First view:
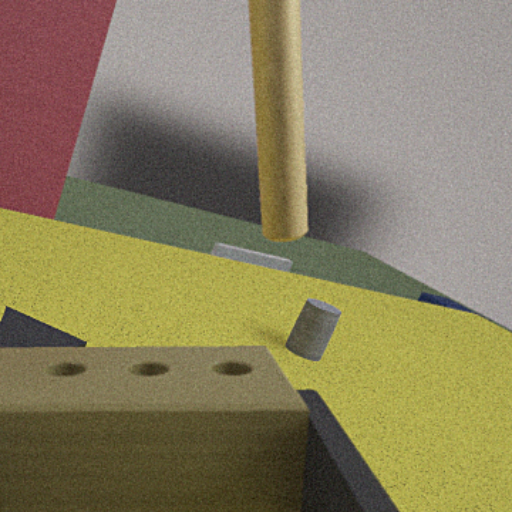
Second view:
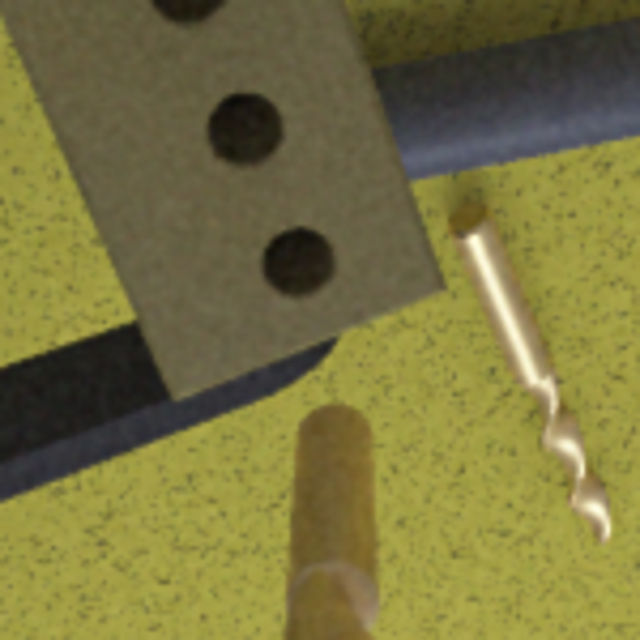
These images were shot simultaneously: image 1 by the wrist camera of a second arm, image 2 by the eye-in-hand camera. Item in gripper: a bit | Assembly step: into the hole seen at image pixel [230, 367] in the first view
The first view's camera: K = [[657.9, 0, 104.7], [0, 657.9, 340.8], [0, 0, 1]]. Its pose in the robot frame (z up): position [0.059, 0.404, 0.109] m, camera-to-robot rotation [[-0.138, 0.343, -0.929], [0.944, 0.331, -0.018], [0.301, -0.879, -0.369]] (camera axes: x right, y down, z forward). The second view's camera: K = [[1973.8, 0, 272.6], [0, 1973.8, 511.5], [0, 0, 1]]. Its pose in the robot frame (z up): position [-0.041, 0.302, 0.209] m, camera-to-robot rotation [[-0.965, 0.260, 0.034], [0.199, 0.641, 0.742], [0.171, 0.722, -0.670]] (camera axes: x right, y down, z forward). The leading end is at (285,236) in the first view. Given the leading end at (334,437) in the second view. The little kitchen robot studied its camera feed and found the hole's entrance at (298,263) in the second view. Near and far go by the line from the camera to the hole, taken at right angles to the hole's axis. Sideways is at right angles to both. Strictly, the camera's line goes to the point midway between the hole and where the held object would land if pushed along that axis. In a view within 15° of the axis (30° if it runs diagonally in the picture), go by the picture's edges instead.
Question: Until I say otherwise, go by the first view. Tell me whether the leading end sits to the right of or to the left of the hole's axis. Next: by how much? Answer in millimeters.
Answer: 7 mm right
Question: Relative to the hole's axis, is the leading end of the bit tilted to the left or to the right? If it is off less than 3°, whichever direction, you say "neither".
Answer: right
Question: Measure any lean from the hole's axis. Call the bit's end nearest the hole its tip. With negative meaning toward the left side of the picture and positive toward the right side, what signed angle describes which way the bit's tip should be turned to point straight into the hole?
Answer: -6.5°
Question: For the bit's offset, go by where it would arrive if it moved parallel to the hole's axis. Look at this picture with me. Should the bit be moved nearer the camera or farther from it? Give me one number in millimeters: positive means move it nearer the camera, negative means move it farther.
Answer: -1 mm
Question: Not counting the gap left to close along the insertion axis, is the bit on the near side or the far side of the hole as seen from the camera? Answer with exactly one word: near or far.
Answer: near
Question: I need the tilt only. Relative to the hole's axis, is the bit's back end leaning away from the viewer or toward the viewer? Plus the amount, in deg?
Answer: 9.1° toward
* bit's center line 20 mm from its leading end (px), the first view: (278,96)
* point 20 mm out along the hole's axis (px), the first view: (236,246)
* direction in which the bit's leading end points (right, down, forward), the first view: [0.16, 0.89, 0.42]
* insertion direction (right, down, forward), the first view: [0.02, 0.95, 0.30]
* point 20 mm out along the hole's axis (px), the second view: (334,347)
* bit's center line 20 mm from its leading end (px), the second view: (333,531)
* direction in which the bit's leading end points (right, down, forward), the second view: [0.03, -0.39, 0.92]
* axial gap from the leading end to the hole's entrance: 22 mm
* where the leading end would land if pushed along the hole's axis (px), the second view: (296,336)
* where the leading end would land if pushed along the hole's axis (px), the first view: (276,373)
